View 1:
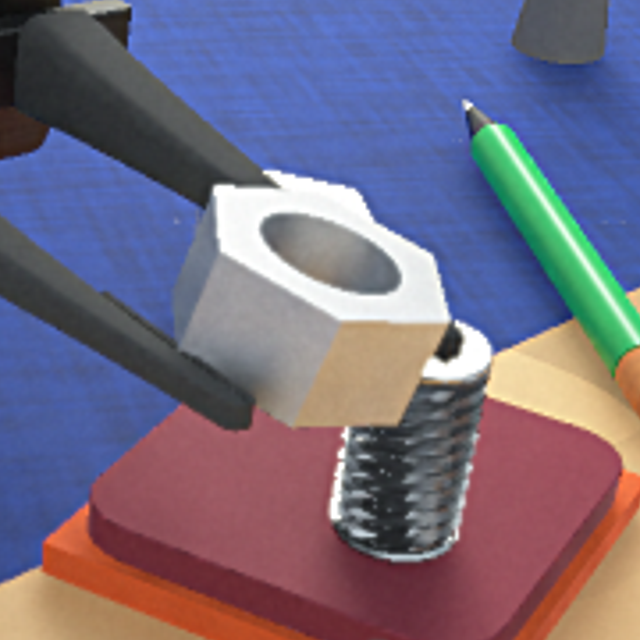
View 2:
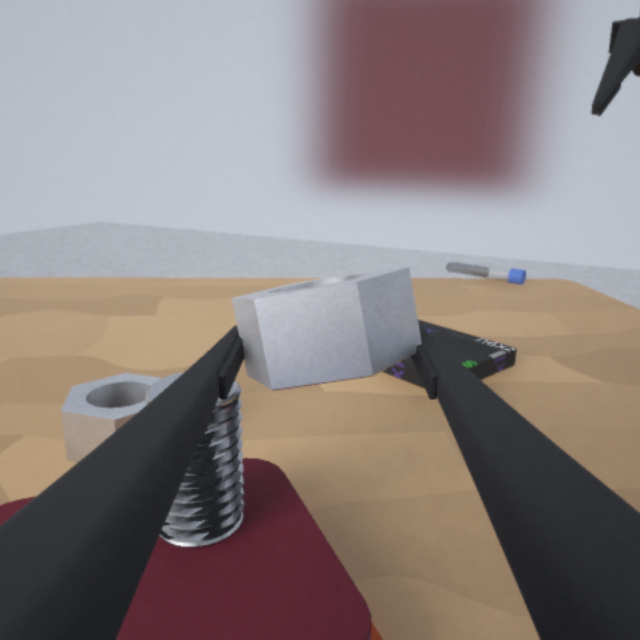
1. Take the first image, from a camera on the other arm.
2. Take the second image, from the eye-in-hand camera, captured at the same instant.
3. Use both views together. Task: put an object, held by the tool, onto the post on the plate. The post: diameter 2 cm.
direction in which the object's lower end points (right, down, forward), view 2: [0.18, 0.98, 0.12]
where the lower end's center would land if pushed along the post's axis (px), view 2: (332, 390)
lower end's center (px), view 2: (333, 364)
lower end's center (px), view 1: (282, 358)
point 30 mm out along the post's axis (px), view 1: (464, 153)
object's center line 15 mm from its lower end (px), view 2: (320, 292)
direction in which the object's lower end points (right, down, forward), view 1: [-0.30, 0.75, 0.59]
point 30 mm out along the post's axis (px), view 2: (187, 244)

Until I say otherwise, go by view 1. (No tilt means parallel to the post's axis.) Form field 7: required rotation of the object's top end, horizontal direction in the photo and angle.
Left, 15°

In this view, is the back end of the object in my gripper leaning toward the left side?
No
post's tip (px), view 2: (193, 387)
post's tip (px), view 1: (427, 344)

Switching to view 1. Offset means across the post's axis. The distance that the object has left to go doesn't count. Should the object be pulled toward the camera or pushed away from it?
pushed

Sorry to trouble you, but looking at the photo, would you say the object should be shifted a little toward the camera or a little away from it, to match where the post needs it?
away
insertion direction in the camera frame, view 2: [-0.02, 0.96, 0.29]

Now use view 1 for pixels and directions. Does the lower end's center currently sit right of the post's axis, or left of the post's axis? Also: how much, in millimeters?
left, 20 mm

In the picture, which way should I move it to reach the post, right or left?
right
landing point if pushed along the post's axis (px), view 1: (276, 395)
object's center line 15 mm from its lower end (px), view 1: (324, 265)

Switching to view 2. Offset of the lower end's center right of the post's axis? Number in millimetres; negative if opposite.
29

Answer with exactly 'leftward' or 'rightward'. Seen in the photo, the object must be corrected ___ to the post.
leftward
